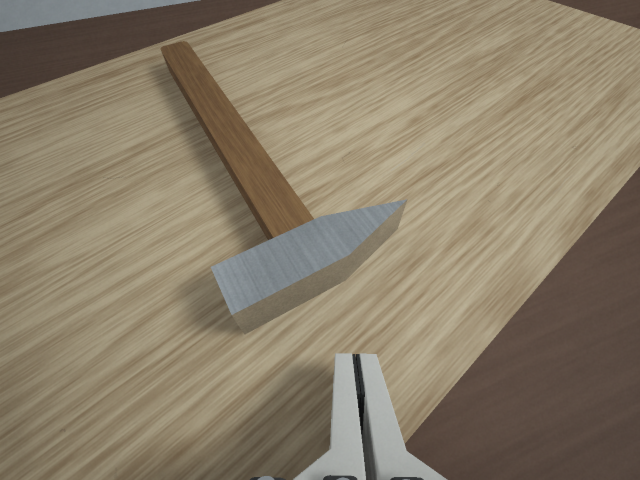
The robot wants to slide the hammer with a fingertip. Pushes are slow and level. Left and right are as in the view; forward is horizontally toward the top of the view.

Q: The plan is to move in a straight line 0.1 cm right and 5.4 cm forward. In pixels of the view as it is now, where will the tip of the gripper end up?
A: (348, 241)

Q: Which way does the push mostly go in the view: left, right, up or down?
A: up

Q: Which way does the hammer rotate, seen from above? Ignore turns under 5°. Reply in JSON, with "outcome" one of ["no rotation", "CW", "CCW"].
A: {"outcome": "CCW"}
